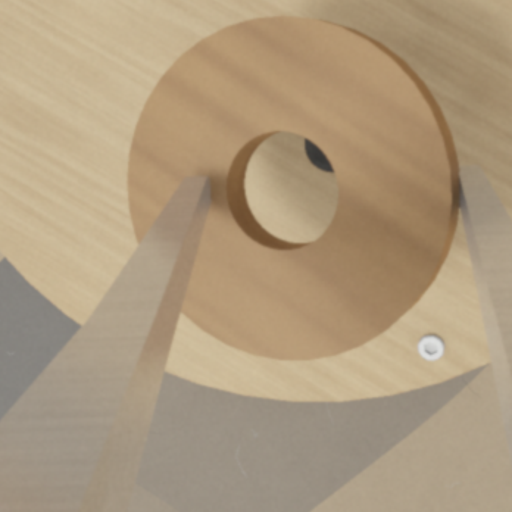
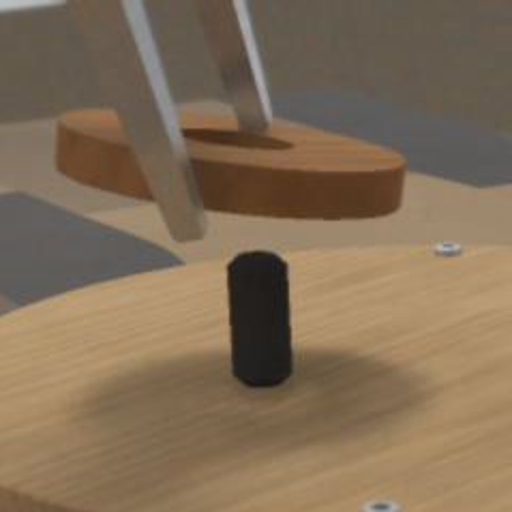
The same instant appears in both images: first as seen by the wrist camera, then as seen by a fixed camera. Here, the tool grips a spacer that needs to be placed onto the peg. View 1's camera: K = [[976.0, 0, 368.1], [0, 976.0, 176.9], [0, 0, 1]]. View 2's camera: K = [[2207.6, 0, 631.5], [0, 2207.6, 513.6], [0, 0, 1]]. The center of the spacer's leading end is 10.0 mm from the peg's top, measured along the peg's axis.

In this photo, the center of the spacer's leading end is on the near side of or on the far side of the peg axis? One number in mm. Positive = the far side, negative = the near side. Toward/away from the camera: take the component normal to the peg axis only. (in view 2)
4

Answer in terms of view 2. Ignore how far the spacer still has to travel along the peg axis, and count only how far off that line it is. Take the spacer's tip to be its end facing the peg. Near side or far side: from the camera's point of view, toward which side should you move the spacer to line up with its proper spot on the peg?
Near side

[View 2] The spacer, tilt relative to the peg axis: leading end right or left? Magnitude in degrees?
left, 8°

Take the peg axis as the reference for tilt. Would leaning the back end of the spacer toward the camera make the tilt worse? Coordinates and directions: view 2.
No

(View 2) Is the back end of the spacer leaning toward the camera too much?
No

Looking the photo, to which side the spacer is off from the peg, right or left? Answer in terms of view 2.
Left

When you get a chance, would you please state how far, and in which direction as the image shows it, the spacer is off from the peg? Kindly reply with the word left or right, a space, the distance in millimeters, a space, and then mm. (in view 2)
left 3 mm
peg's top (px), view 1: (329, 147)
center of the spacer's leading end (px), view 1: (297, 186)
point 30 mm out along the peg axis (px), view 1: (279, 189)
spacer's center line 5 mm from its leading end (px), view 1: (286, 189)
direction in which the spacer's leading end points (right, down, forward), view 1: [0.28, -0.09, 0.96]
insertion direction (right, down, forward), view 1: [0.19, -0.22, 0.96]
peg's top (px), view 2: (256, 255)
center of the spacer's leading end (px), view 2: (230, 185)
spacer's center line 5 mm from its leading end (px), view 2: (233, 152)
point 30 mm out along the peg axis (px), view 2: (246, 56)
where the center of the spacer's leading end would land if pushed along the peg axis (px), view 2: (233, 250)
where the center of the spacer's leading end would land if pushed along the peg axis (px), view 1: (313, 172)
